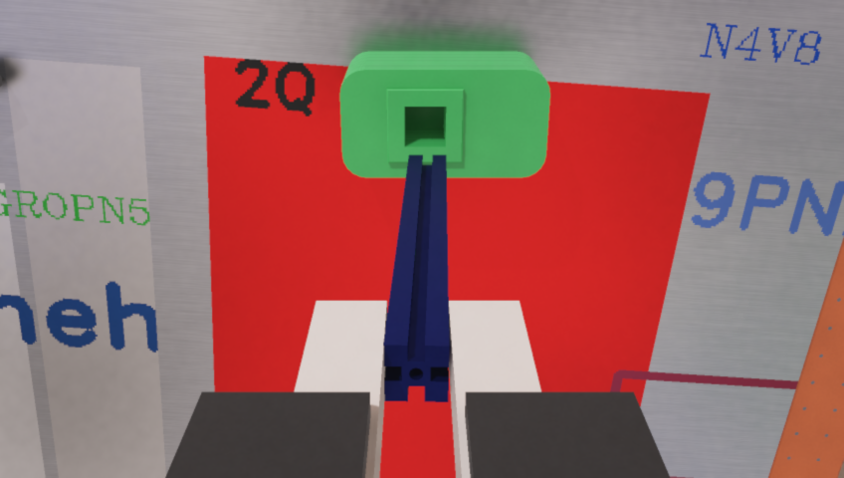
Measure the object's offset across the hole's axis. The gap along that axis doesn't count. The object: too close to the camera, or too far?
Too far

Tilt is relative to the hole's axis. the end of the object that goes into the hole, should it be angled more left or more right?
left
